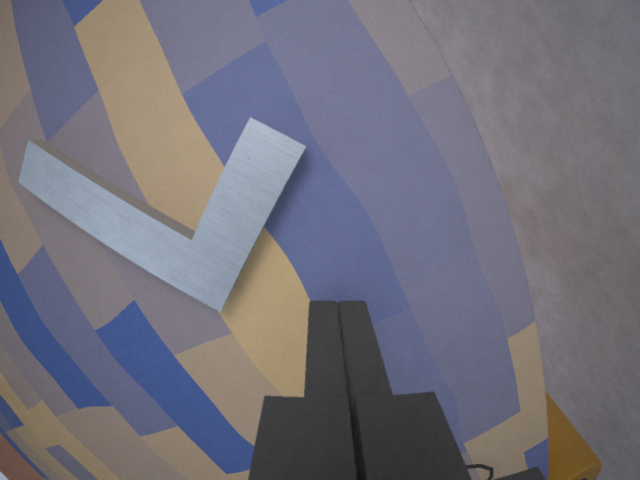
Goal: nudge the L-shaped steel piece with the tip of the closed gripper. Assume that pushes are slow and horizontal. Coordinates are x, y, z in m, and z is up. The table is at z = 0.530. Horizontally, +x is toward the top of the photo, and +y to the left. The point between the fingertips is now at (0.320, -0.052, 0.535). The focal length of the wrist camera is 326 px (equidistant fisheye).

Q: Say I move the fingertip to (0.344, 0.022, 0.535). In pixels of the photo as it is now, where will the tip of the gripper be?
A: (187, 265)

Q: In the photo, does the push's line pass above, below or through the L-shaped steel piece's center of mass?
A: Below it

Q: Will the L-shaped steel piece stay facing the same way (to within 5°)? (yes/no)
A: no
